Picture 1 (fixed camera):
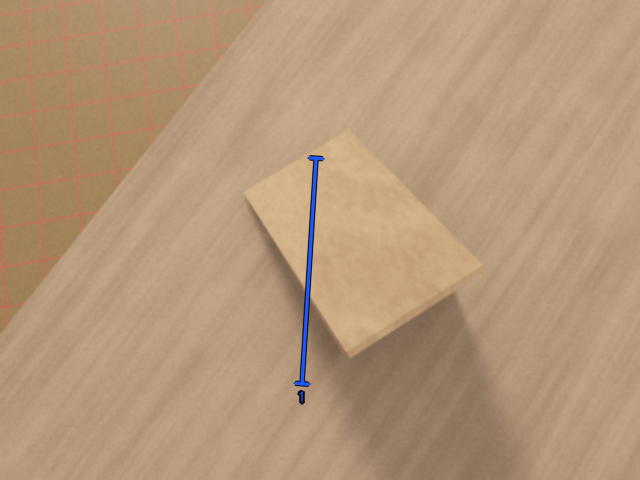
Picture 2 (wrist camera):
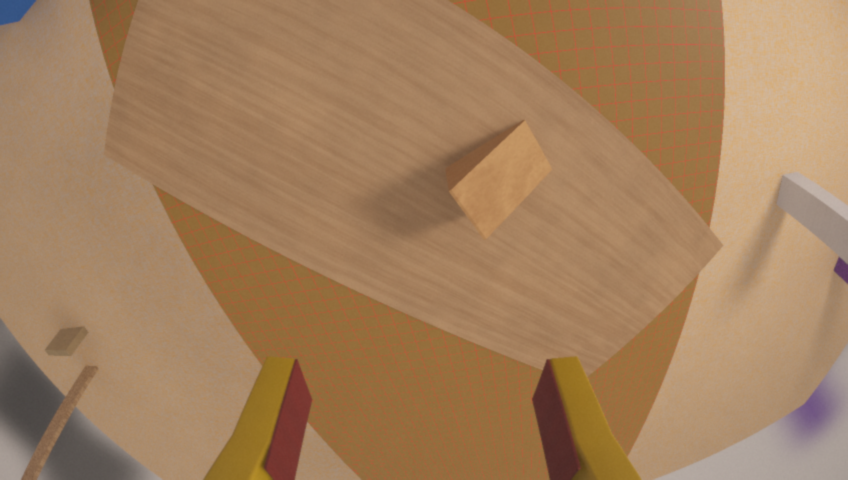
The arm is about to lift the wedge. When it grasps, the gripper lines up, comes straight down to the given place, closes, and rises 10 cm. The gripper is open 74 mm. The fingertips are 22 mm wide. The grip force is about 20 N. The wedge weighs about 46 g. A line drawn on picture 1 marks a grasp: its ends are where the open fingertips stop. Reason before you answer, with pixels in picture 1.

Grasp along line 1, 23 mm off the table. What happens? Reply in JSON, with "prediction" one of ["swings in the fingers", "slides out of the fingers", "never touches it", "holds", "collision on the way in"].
Open fingertips: (301, 383) and (316, 158)
Way in: clear.
The fingers overlap it by 17 mm from their tips.
They meet a corner or a slope.
That's too steep for friction to hold.
Answer: {"prediction": "slides out of the fingers"}
